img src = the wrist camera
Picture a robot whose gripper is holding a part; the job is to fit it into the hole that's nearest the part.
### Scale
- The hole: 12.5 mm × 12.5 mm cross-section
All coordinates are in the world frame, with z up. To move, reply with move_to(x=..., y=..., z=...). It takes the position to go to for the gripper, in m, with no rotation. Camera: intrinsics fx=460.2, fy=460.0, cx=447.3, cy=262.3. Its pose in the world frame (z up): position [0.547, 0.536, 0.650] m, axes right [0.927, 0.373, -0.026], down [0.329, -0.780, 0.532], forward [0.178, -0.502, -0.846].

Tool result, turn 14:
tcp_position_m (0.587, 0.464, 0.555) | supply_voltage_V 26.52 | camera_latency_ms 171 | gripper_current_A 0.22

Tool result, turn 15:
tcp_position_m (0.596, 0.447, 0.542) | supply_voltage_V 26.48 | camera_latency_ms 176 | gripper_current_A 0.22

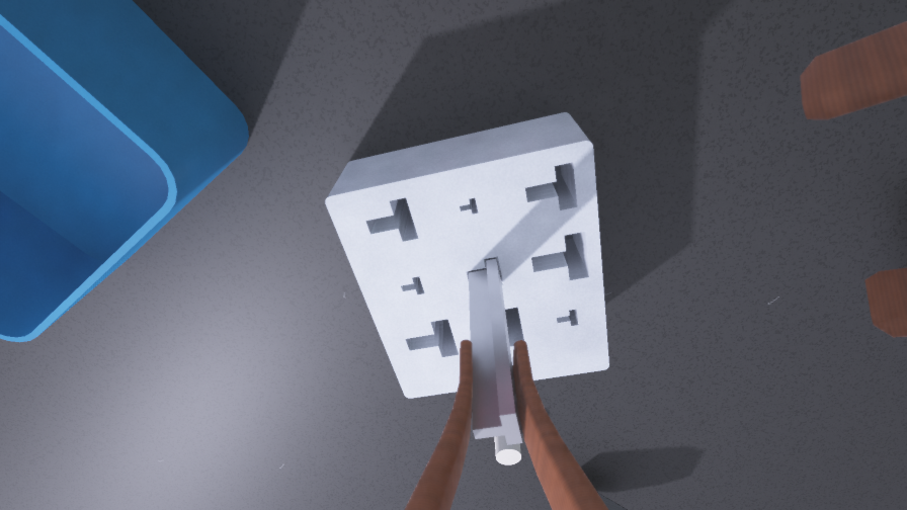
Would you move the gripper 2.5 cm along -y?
move_to(x=0.596, y=0.422, z=0.542)
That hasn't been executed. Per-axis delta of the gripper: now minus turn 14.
(0.009, -0.017, -0.013)
